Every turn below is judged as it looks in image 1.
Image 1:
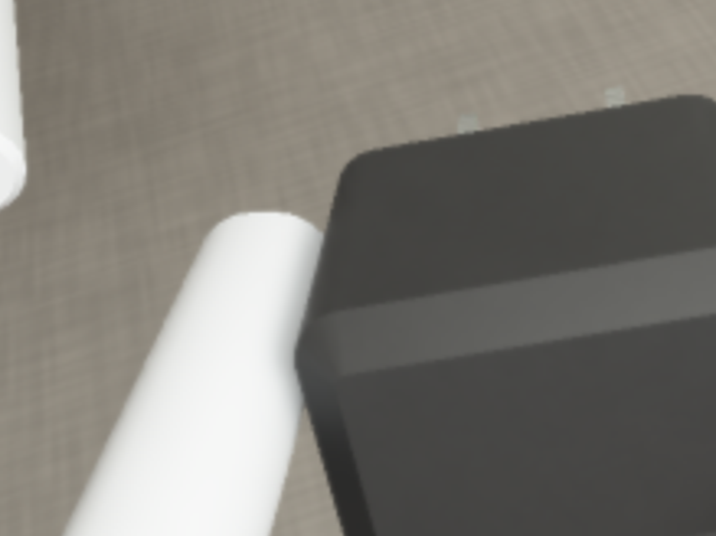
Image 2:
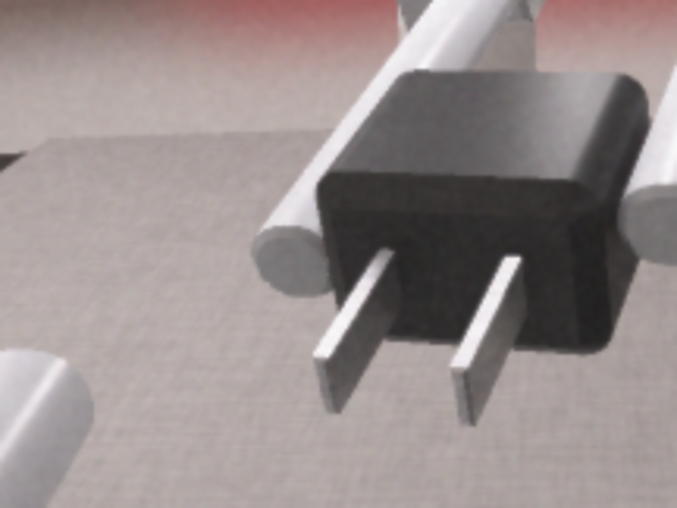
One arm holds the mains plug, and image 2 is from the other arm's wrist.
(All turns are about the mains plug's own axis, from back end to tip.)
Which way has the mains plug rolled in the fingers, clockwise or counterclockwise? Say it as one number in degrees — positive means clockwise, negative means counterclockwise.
-9.9
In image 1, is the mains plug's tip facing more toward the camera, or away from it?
away
